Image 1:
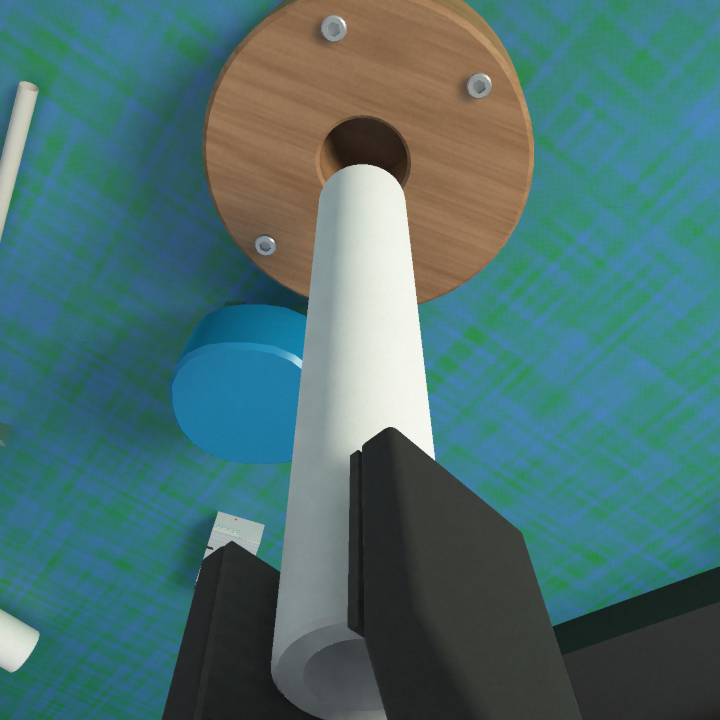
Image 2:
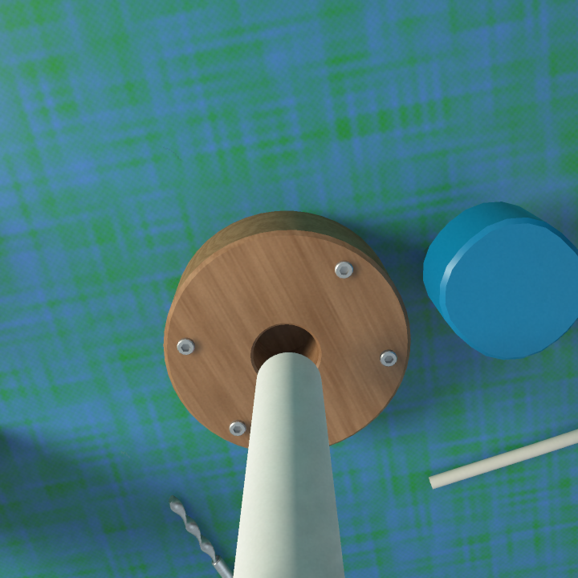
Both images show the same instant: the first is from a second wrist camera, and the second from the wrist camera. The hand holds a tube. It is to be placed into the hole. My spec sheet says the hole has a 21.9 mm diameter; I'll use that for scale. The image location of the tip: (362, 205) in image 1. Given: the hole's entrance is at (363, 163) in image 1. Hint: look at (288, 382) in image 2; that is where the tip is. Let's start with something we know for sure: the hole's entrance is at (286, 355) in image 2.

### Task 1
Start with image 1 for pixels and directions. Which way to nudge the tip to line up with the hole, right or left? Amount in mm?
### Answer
Left, 2.0 mm

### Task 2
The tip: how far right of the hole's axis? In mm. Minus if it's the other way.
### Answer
2.0

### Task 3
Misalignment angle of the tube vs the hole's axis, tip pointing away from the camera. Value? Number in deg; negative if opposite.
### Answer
0

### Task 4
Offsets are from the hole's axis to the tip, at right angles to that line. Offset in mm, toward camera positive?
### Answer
-1.3 mm

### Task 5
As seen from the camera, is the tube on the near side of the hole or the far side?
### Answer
far

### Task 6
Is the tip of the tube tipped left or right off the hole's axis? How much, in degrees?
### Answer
Left, 5°

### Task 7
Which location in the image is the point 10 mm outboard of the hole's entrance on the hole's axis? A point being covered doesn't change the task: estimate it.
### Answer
(359, 178)

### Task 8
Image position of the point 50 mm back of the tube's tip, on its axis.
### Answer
(362, 327)

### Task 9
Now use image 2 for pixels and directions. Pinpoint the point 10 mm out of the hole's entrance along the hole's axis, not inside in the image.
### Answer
(287, 369)

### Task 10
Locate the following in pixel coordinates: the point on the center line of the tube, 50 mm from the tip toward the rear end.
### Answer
(288, 478)

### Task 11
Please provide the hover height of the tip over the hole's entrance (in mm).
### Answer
22.6 mm

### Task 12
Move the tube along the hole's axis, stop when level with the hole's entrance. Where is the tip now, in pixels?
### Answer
(286, 349)

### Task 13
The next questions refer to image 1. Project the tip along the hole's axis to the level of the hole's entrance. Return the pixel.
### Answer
(369, 170)

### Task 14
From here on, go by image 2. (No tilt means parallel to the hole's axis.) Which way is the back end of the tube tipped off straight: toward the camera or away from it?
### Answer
The back end is tipped toward the camera.

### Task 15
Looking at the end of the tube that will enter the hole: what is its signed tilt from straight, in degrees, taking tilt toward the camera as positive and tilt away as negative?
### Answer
-5°

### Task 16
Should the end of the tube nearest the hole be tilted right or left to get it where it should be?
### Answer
left
